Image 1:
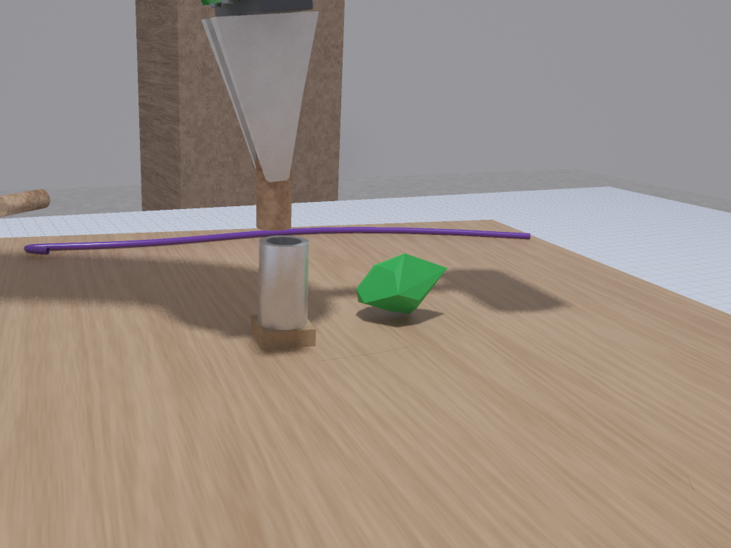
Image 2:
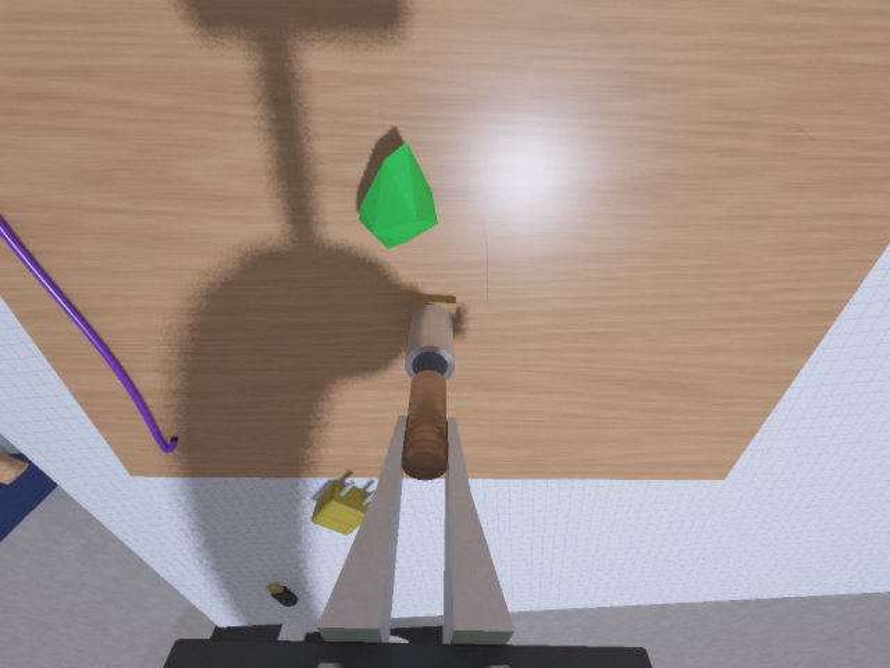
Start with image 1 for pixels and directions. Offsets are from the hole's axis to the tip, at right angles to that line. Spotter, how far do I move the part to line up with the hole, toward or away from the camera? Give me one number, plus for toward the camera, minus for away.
-1.0 mm
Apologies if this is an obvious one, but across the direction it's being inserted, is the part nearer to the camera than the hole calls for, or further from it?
nearer
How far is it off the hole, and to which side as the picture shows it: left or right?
4.5 mm to the left
